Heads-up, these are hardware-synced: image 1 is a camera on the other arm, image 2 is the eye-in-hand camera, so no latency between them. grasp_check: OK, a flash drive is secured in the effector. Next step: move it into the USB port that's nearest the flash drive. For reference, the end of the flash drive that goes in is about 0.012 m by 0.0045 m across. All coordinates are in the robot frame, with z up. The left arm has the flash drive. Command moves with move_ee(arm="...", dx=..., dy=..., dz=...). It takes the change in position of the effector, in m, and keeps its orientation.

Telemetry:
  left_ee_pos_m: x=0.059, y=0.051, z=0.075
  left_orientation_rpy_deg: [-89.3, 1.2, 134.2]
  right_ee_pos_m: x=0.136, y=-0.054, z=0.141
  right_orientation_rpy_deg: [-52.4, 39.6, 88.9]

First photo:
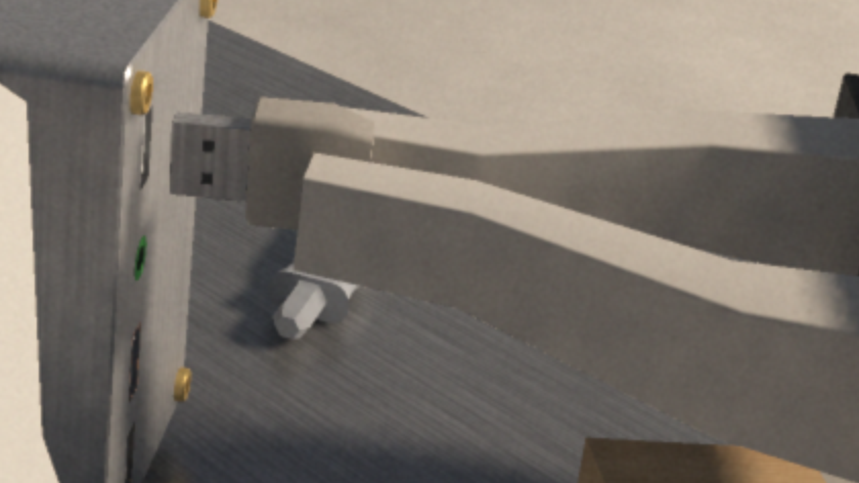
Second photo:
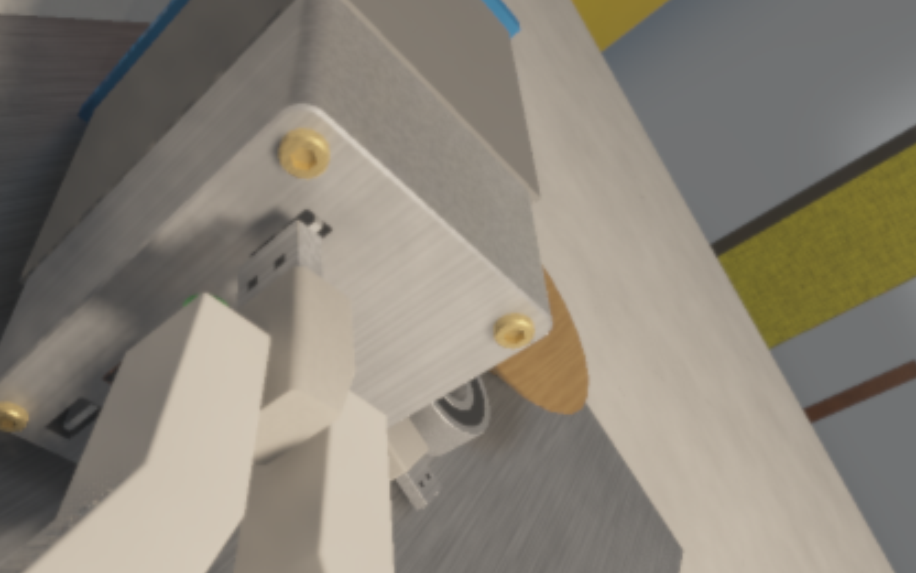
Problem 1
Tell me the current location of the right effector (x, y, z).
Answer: x=0.136, y=-0.054, z=0.141
